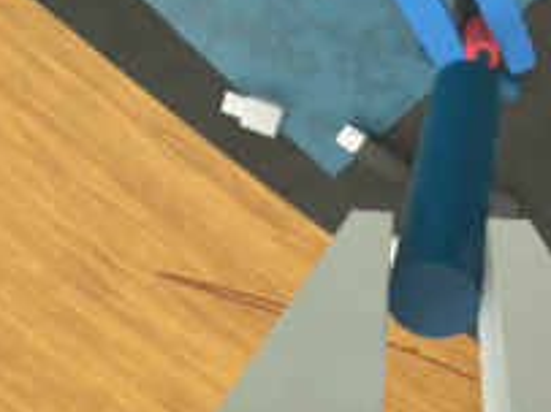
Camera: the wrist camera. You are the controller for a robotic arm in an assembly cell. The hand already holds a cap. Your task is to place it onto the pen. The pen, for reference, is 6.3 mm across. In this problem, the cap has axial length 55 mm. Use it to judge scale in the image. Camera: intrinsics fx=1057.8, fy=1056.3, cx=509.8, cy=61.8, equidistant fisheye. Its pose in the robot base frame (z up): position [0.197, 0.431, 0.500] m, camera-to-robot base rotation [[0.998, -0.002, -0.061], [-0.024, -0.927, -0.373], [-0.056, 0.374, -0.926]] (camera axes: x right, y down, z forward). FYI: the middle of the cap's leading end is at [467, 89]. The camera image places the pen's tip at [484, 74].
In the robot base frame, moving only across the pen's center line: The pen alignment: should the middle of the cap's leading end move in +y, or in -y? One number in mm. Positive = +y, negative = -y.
-2
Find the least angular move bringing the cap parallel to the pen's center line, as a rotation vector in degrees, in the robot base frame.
[-7, 6, 0]
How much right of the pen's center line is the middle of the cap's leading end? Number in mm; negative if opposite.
-3
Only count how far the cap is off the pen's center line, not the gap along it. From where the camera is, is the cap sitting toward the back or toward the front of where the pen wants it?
front
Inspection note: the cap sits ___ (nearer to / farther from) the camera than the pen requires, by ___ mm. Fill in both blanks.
Nearer to, 2 mm
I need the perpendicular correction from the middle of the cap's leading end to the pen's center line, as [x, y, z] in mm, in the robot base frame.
[3.3, -2.0, -0.3]
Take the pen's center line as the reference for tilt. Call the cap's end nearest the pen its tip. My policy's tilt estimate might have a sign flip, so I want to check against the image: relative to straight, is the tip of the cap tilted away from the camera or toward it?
The tip is tilted toward the camera.
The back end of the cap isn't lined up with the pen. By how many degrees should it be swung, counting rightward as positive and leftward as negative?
+6.1°
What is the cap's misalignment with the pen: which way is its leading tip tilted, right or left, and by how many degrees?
Right, 6.1 degrees
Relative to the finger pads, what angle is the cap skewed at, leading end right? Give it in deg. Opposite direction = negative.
5.0
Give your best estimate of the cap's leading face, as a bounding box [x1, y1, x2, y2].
[432, 58, 501, 120]
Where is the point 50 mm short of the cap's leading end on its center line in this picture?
[437, 275]
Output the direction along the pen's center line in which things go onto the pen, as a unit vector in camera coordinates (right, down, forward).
[-0.06, -0.31, 0.95]
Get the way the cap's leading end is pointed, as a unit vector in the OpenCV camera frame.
[0.04, -0.42, 0.91]
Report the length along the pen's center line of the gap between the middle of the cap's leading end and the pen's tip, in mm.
13 mm
